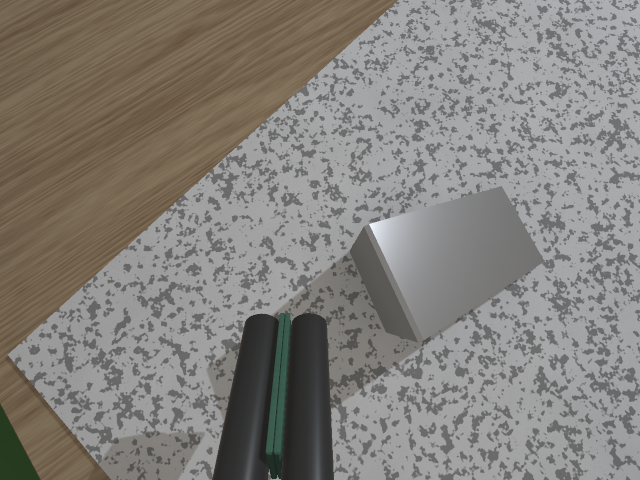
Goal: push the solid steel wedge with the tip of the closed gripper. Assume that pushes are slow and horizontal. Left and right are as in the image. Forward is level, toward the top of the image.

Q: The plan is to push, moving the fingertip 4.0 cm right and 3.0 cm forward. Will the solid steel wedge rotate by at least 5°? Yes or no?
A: Yes

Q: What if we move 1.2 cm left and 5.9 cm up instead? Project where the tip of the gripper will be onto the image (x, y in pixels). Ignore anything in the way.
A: (188, 346)

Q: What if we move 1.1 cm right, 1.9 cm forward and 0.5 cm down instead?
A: (319, 275)

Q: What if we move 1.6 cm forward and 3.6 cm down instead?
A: (293, 287)

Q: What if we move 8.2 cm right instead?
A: (521, 327)

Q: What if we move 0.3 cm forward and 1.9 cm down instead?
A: (290, 317)
